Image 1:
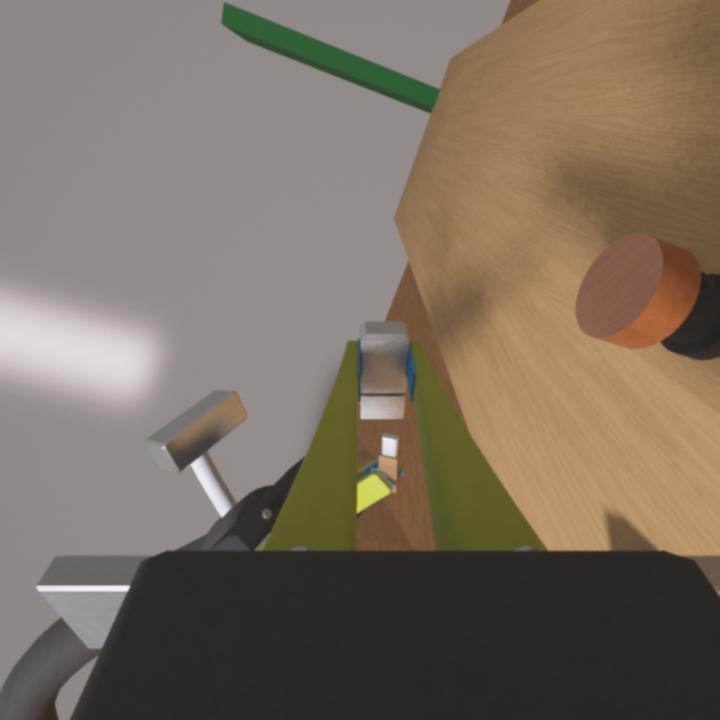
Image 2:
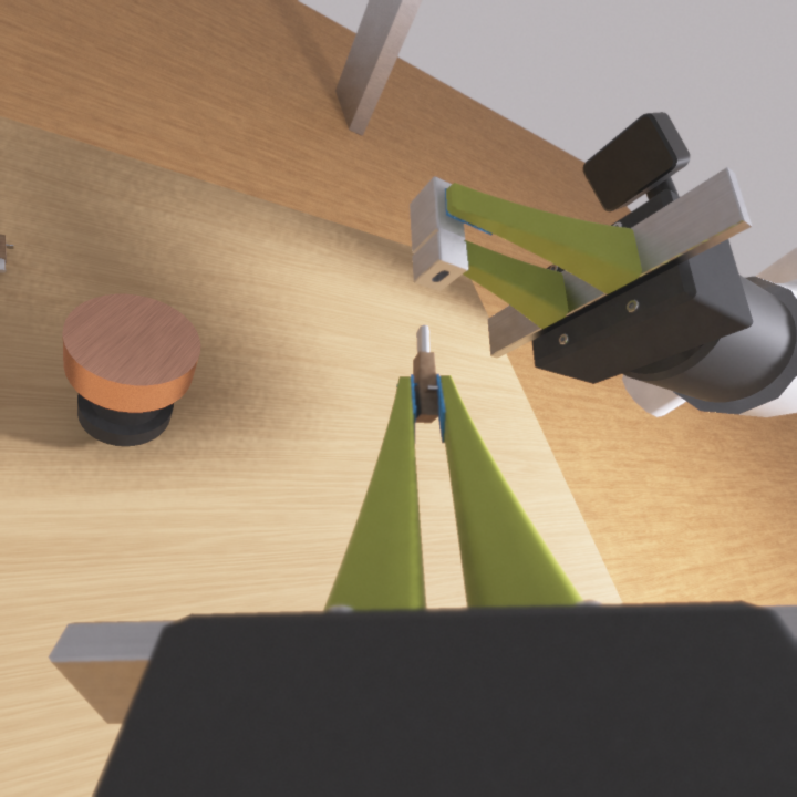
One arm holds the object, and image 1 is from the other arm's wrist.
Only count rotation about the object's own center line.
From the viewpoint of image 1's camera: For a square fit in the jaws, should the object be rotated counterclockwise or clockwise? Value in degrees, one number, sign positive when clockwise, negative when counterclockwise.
14

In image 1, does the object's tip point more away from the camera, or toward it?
toward
